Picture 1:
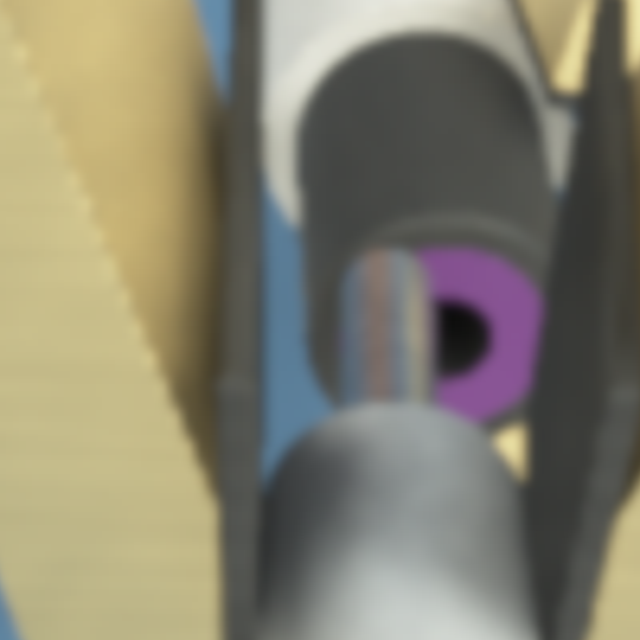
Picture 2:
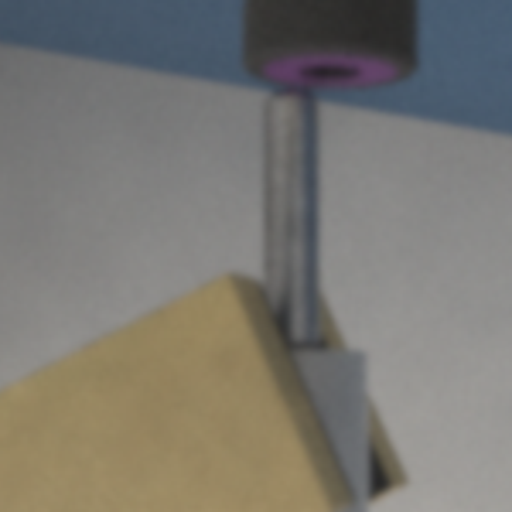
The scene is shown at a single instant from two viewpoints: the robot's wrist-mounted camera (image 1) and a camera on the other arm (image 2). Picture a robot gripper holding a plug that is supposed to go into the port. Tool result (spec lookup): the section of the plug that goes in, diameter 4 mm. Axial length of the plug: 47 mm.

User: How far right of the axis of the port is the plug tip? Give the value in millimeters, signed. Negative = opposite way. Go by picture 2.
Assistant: -2.8

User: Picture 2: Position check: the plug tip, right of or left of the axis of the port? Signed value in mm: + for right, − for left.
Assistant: -2.8

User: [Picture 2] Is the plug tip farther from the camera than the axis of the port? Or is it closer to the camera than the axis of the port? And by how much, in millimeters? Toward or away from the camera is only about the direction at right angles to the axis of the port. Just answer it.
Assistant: Farther, 3.6 mm
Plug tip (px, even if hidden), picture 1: (387, 281)
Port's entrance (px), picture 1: (443, 339)
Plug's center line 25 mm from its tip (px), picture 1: (395, 619)
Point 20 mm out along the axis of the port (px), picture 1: (478, 602)
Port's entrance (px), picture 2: (330, 71)
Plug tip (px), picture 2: (292, 92)
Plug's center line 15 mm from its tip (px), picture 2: (291, 305)
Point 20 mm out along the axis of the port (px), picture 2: (328, 366)
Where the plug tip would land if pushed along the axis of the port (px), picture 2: (292, 81)
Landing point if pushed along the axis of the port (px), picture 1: (386, 272)

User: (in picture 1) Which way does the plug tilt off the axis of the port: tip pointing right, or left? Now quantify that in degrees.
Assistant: Right, 2°
